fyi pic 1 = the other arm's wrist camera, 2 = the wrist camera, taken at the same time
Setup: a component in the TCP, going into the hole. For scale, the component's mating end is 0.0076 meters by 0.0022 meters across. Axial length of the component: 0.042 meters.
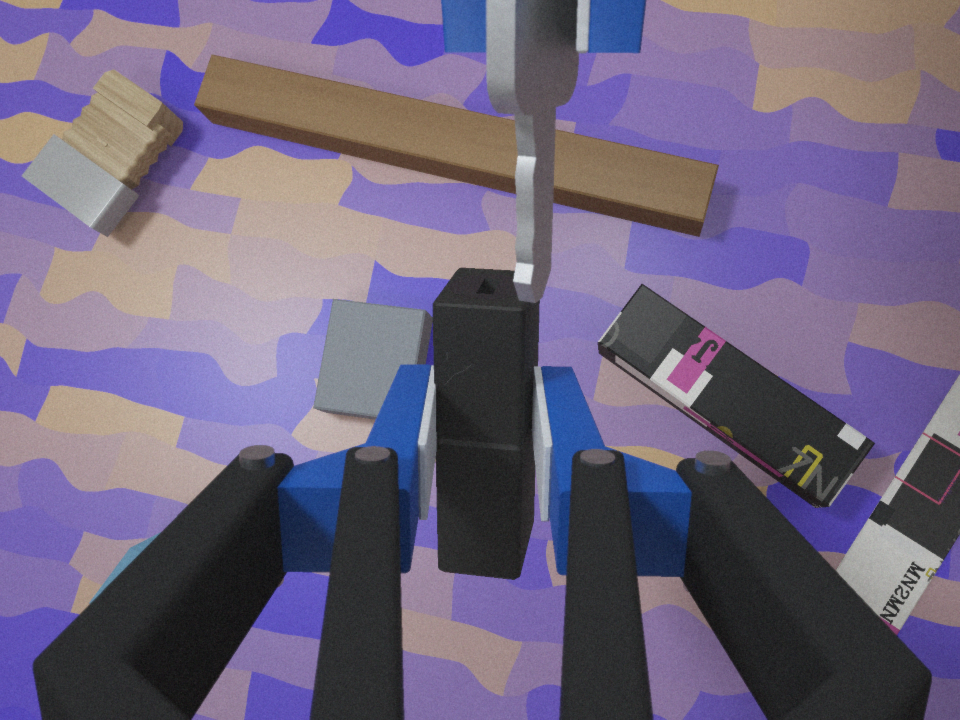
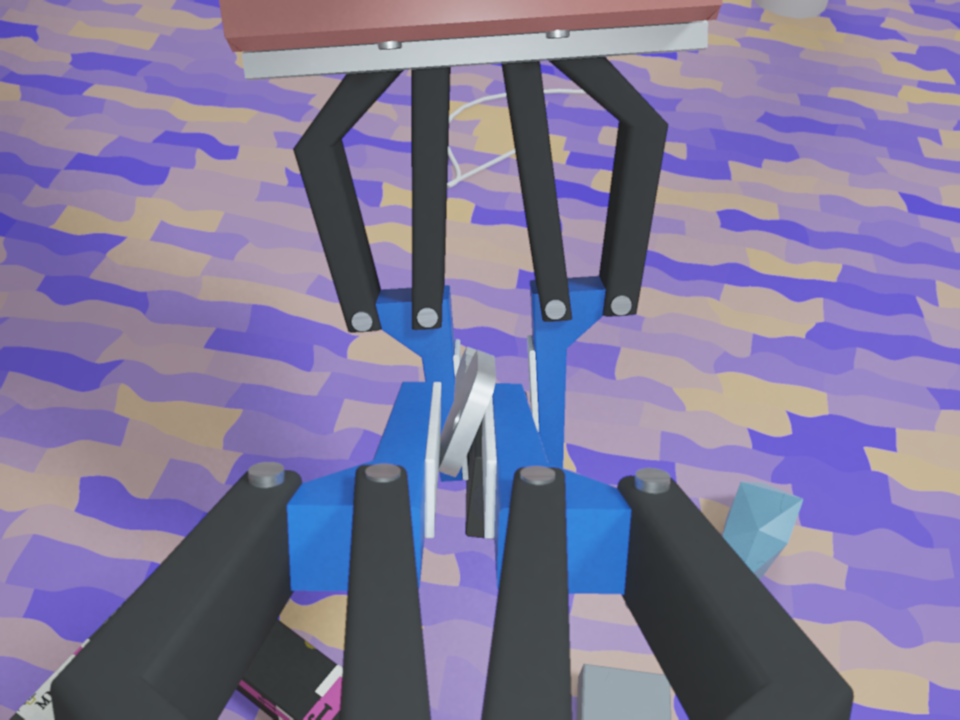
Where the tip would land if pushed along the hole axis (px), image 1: [529, 378]
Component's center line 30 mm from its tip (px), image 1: [536, 46]
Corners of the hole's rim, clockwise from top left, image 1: [485, 278], [501, 279], [493, 294], [475, 293]
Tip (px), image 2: [467, 357]
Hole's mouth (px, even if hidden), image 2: [501, 500]
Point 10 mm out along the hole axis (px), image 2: [503, 520]
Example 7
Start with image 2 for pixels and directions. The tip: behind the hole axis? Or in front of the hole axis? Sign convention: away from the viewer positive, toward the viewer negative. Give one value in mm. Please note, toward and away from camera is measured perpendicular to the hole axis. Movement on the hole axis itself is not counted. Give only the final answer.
-38
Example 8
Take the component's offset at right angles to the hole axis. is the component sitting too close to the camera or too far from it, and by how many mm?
too close to the camera, 38 mm
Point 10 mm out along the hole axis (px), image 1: [489, 228]
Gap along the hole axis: 11 mm
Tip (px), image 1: [530, 299]
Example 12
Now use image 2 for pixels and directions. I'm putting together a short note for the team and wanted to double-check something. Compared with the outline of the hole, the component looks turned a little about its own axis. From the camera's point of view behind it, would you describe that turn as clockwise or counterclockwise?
Clockwise
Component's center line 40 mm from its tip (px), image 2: [465, 426]
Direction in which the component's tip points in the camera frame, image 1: [0.00, 0.92, 0.38]
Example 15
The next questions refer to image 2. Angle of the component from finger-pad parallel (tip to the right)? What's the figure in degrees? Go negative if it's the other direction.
0
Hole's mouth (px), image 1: [488, 286]
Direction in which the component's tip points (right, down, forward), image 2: [-0.01, -0.29, 0.96]
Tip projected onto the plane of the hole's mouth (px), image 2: [467, 342]
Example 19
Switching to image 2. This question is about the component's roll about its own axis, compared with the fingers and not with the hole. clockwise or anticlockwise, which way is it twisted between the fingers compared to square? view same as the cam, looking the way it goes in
clockwise
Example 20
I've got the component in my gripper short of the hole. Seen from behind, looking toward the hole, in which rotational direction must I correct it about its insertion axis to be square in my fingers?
Counter-clockwise
